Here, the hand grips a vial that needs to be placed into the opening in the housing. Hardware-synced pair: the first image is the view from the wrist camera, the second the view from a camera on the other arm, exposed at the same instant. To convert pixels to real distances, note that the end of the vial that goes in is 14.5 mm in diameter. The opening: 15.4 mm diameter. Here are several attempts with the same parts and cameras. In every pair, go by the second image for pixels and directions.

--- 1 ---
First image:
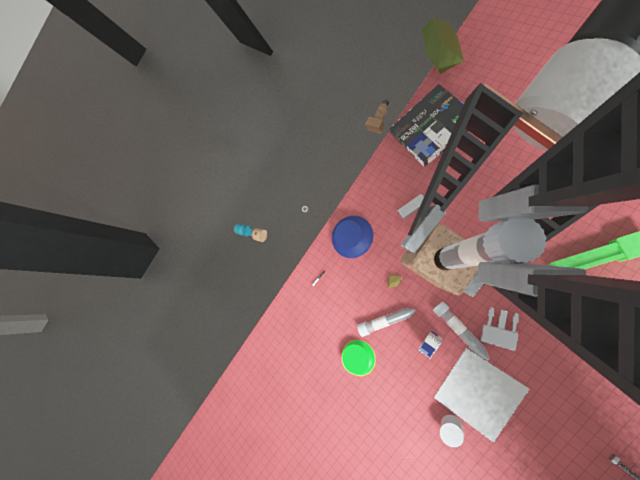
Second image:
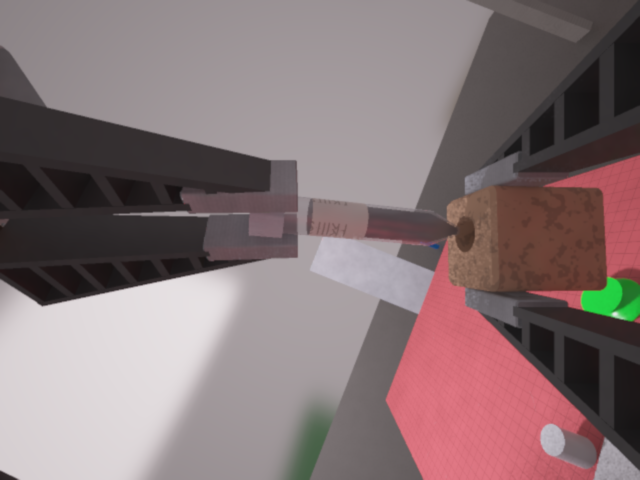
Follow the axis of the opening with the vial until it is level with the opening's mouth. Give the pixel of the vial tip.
(463, 231)

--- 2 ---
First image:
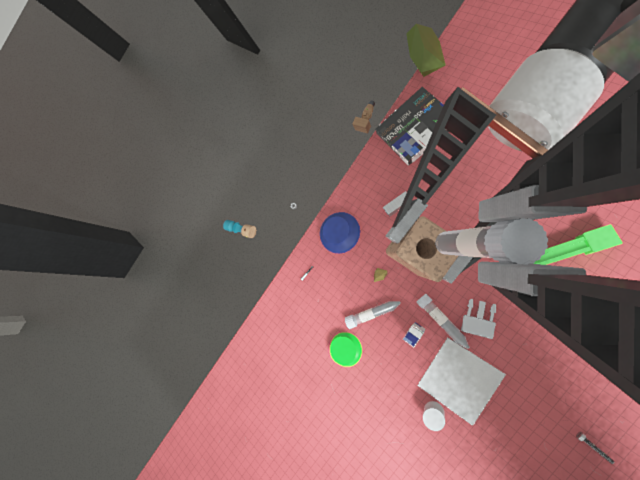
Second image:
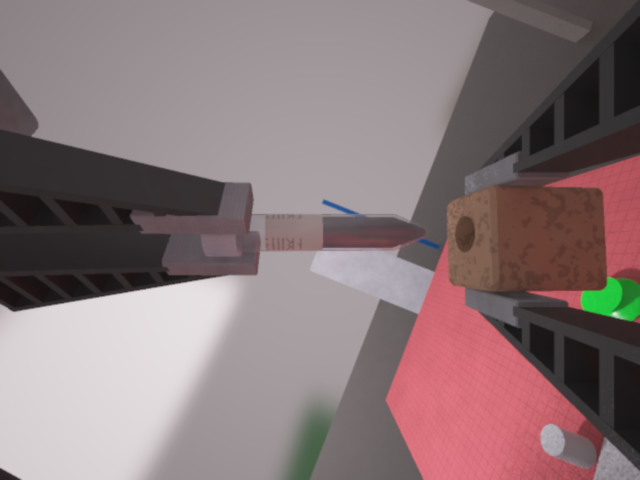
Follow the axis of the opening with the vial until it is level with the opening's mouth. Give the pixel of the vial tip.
(470, 232)

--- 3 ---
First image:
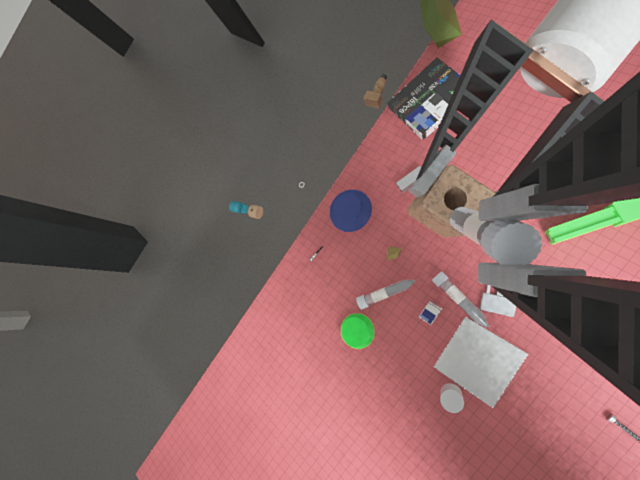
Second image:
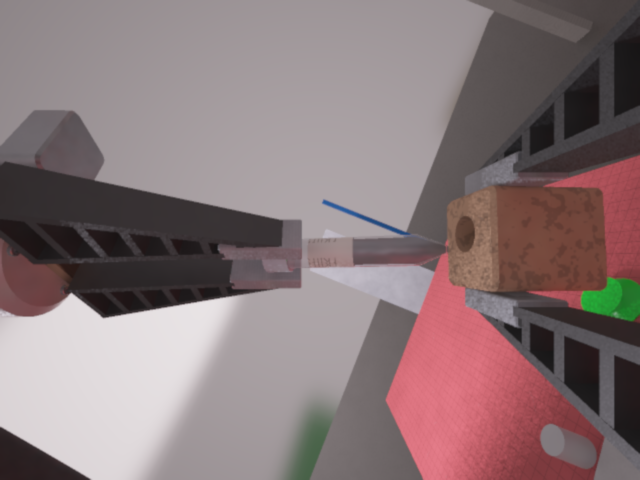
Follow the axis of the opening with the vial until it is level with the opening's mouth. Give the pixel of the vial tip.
(453, 249)

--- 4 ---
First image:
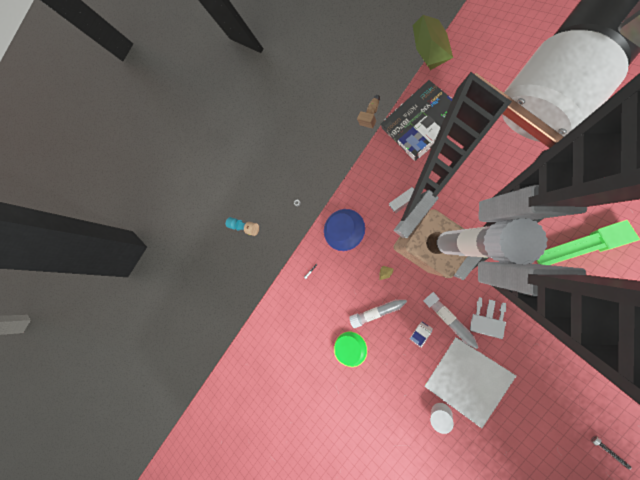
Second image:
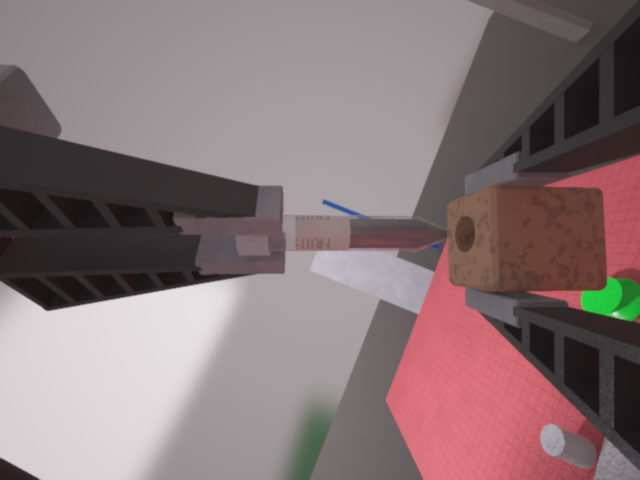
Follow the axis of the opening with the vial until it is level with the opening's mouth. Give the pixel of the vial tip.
(464, 234)

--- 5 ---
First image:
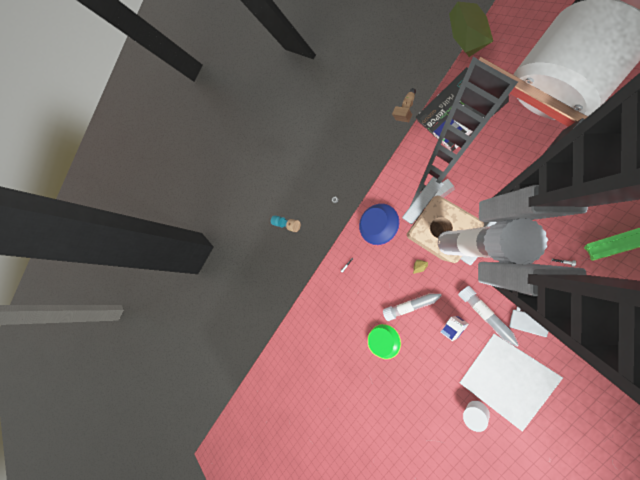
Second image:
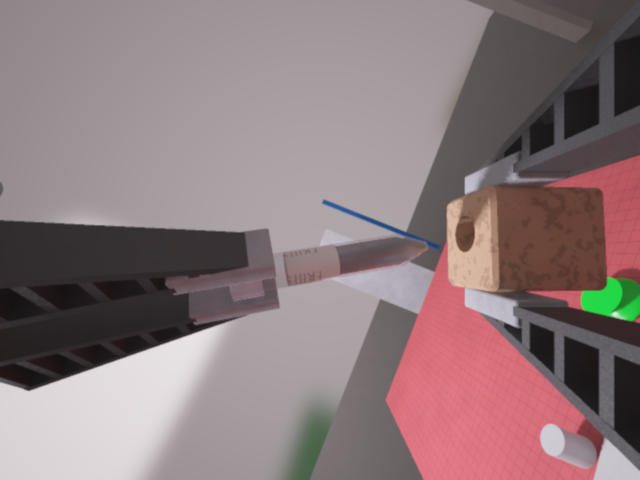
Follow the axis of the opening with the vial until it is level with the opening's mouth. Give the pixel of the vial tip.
(452, 245)
